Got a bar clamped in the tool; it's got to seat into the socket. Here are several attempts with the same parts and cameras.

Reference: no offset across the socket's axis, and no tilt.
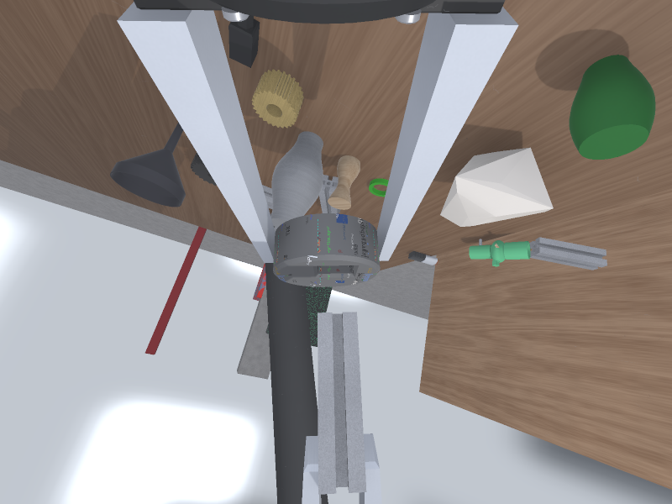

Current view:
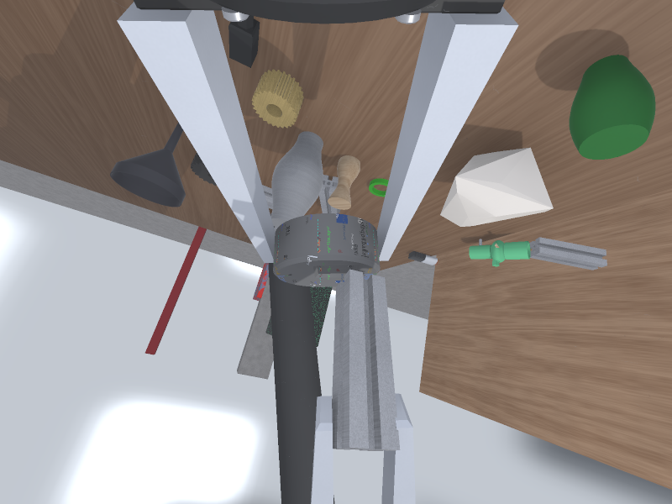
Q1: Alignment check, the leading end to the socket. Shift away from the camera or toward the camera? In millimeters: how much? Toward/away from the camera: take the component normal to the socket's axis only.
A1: away, 4.4 mm

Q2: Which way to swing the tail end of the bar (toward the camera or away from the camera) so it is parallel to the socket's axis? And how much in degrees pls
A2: away, 17°

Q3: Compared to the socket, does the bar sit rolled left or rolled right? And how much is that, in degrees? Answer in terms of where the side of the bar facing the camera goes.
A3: right, 19°

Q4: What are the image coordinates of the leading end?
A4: (359, 282)

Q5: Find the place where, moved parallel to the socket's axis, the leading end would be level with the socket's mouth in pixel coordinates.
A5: (358, 268)

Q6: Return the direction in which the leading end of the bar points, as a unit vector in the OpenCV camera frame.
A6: [0.03, -0.79, 0.61]

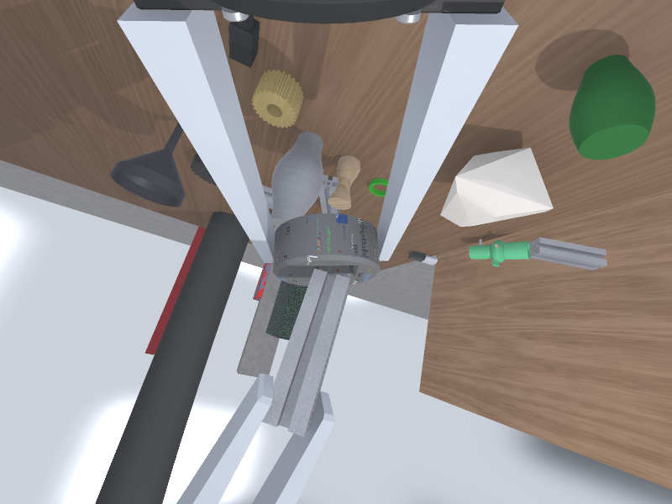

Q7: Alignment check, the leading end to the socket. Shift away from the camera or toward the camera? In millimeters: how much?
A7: toward, 0.7 mm

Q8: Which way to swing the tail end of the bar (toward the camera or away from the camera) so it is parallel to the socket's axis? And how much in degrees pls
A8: away, 4°

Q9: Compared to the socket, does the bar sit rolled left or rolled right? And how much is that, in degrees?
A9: left, 3°

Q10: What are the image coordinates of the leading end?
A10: (332, 279)

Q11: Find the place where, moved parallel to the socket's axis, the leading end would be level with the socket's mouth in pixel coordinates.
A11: (332, 272)

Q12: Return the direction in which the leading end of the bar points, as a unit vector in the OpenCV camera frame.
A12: [0.28, -0.87, 0.40]

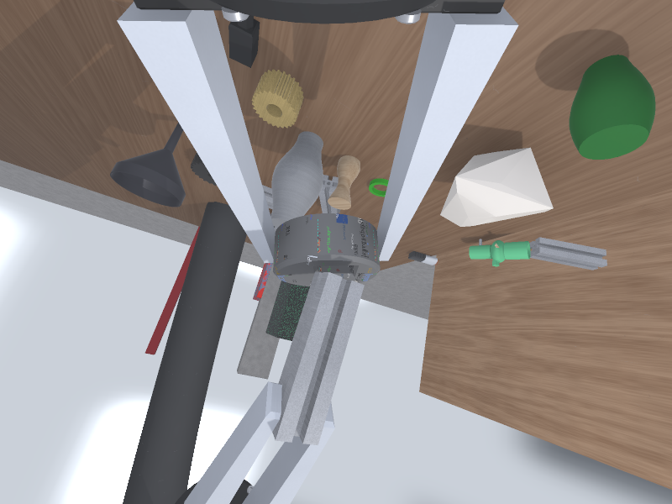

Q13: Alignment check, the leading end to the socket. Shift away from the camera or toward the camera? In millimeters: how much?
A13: away, 13.9 mm

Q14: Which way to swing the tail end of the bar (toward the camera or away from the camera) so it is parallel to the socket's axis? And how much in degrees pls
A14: toward, 8°

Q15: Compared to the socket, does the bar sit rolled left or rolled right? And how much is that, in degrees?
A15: right, 24°

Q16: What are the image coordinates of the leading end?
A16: (338, 278)

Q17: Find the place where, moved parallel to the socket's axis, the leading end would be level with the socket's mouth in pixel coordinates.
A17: (338, 264)

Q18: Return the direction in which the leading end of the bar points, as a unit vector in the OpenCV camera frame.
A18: [0.30, -0.94, 0.19]

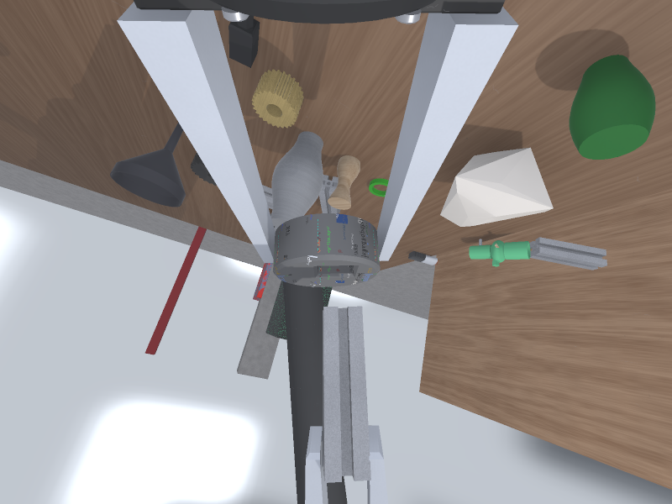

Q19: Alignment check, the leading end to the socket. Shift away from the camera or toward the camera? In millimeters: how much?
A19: toward, 1.5 mm

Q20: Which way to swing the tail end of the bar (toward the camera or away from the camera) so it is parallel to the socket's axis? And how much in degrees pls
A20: toward, 1°

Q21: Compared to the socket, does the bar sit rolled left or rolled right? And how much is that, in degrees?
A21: right, 3°

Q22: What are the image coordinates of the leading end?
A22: (341, 309)

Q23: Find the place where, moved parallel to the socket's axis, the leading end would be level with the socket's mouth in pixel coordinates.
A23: (340, 272)

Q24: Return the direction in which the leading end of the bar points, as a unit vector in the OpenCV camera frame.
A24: [-0.02, -0.94, 0.33]

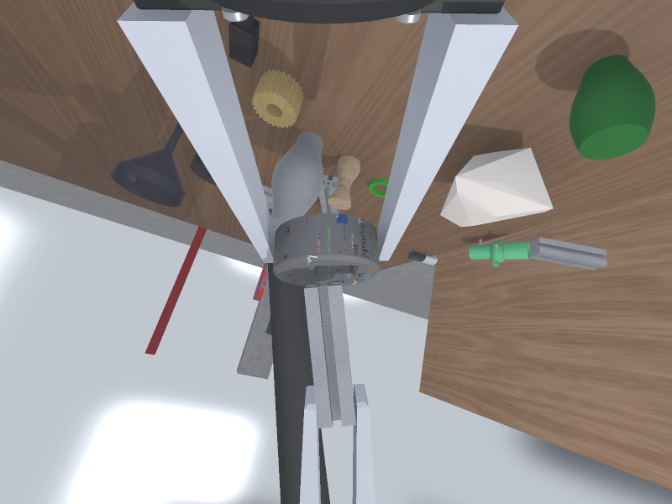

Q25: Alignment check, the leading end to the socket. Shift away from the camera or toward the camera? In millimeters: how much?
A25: toward, 0.4 mm

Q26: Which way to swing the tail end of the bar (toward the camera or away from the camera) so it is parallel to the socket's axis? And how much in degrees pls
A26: toward, 20°

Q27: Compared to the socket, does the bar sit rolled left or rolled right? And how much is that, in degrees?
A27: left, 4°

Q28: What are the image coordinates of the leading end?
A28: (323, 284)

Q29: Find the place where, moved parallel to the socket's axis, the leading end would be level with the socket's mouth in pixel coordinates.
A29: (323, 272)

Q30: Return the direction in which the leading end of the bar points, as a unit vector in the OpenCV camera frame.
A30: [-0.10, -0.99, 0.00]

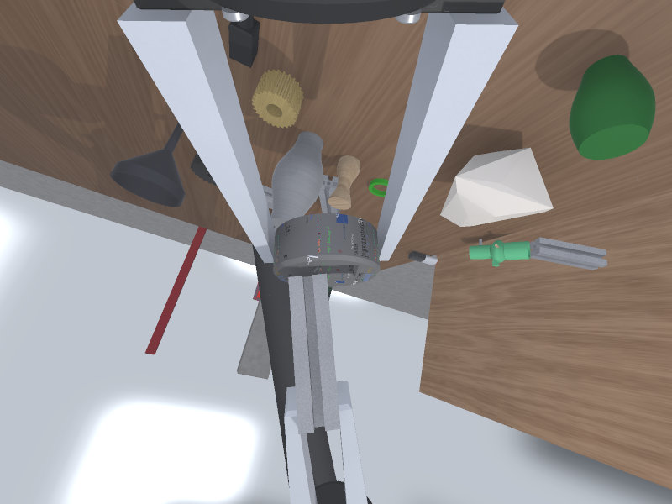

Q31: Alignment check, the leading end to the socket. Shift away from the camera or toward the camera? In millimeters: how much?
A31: away, 1.7 mm

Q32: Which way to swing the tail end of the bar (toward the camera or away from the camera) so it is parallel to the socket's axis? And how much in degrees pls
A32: toward, 9°

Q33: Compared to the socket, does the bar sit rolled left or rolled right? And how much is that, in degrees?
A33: 0°

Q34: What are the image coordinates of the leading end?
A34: (308, 277)

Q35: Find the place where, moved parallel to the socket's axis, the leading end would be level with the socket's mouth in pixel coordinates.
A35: (308, 271)

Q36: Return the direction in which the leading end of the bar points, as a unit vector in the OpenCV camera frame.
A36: [-0.10, -0.98, 0.20]

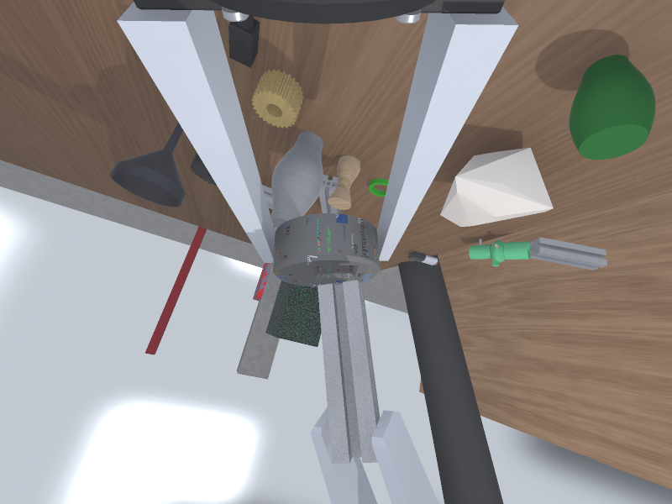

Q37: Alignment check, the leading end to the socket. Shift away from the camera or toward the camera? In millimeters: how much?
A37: away, 11.5 mm

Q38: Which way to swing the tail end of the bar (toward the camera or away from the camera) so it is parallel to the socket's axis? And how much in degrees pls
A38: toward, 2°

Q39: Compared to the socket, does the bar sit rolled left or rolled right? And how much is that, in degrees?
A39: left, 14°

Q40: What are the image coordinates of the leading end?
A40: (341, 286)

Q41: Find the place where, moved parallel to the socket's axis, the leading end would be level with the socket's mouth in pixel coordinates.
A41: (340, 265)

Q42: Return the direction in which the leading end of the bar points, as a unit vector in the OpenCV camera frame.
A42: [-0.10, -0.95, 0.30]
